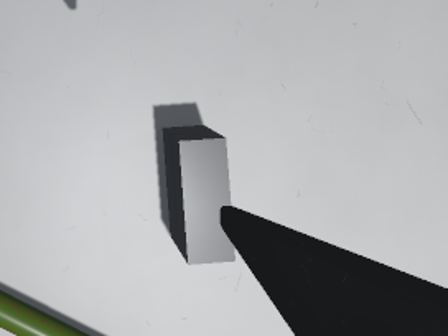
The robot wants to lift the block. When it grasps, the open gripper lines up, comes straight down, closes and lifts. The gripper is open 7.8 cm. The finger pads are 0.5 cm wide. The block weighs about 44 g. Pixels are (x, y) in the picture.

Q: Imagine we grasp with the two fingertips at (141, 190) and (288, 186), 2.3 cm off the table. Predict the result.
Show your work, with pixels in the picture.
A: Way in: clear.
The fingers overlap it by 1.0 cm from their tips.
Width at the pads: 2.4 cm
Once gripped, the pads press on it head-on.
Weight: about 44 g
Center of mass: (196, 190), 0.3 cm horizontally from the middle of where it's gripped
The pads can hold that.
Answer: It's held firmly, and lifts cleanly.
